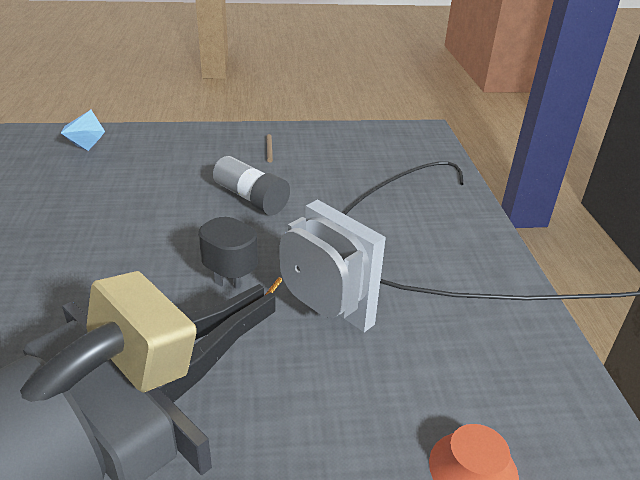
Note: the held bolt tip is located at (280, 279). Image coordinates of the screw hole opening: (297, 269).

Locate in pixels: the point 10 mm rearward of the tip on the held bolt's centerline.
(272, 289)
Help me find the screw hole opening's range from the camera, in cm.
35.2 cm
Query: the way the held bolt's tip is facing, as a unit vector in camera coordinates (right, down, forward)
[0.40, -0.54, 0.74]
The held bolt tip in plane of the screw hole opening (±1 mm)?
No
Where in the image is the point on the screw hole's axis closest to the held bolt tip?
(280, 279)
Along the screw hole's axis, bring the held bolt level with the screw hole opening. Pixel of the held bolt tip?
(297, 269)
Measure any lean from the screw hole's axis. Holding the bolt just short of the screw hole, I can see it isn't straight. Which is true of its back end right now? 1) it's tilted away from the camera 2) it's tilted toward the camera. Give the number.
2
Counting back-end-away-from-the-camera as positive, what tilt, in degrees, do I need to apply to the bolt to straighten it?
14 degrees
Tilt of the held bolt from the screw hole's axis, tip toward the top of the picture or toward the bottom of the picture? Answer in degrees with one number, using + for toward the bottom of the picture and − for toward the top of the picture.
-16
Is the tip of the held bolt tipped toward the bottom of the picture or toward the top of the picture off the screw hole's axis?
Up
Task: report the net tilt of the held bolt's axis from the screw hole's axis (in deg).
21°
